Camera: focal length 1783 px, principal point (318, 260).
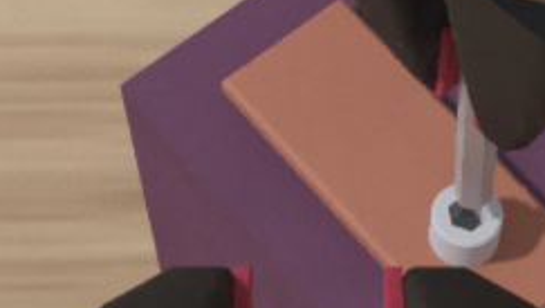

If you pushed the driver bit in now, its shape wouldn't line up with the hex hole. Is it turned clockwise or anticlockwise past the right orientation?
It's turned anticlockwise past it.
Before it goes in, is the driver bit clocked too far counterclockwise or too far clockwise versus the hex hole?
counterclockwise
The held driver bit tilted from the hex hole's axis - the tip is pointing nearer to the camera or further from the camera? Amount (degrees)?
nearer, 1.7 degrees
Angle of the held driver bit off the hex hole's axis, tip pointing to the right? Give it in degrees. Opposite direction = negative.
2.5
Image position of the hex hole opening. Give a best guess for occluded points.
(467, 213)
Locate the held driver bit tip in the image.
(473, 195)
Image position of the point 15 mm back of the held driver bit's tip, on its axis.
(476, 143)
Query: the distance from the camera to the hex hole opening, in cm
26.5 cm
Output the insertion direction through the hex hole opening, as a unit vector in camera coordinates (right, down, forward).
[0.01, 0.41, 0.91]
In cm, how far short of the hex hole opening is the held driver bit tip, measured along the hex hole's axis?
0.53 cm
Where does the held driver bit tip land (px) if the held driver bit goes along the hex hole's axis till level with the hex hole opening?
(470, 211)
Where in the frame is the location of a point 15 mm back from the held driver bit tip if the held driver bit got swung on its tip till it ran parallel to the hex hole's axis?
(481, 147)
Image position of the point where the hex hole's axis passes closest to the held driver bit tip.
(470, 197)
